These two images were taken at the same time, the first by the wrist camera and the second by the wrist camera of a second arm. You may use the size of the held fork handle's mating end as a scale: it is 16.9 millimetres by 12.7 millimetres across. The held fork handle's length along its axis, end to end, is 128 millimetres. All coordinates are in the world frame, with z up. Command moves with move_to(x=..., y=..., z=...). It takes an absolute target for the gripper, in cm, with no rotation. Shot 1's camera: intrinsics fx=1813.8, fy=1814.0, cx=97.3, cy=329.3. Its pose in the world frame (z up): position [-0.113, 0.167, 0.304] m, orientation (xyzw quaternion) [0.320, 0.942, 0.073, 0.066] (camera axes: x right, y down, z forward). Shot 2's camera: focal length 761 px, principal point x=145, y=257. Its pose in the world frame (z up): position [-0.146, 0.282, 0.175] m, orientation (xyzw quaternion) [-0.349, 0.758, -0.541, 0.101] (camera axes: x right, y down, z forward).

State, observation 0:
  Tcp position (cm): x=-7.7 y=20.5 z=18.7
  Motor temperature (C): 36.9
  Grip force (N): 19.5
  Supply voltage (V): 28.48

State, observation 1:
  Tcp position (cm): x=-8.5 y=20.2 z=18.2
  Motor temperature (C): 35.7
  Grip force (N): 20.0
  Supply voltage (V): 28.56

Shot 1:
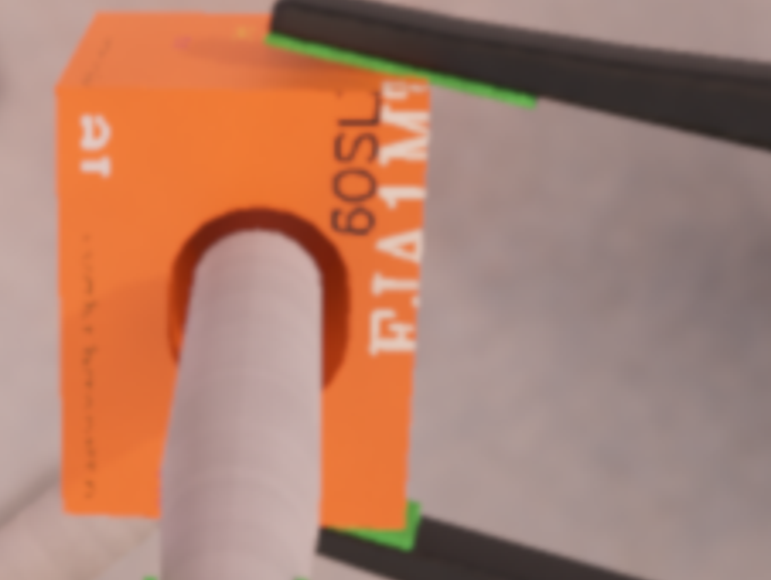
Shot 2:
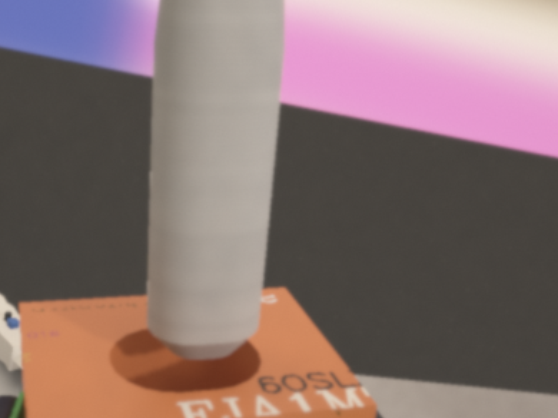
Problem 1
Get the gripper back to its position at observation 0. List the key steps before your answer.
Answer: Now at x=-8.5 y=20.2 z=18.2
Move by x=0.8 y=0.3 z=0.5
x: -8.5 + 0.8 = -7.7
y: 20.2 + 0.3 = 20.5
z: 18.2 + 0.5 = 18.7
So: move_to(x=-7.7, y=20.5, z=18.7)

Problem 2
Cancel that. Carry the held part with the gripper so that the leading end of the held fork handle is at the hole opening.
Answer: move_to(x=-8.4, y=20.4, z=18.0)
